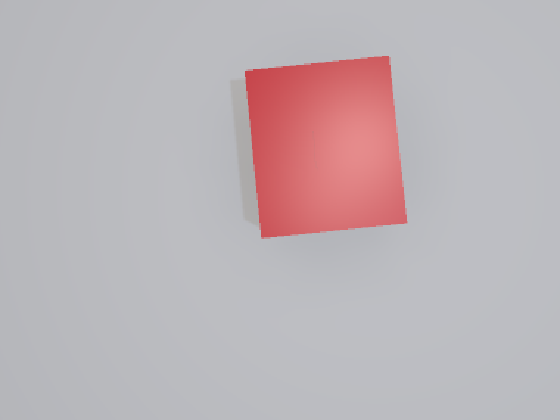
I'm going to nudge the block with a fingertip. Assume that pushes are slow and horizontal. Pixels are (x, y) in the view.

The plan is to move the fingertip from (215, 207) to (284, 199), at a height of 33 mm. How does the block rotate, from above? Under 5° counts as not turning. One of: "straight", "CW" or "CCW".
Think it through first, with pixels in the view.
In the view, it goes mostly right.
The center of mass is at (325, 154). Projected to the push's height, it's at (325, 148).
The push's line passes below the center of mass.
Pushing right, below the center of mass, turns it counterclockwise.
Answer: CCW
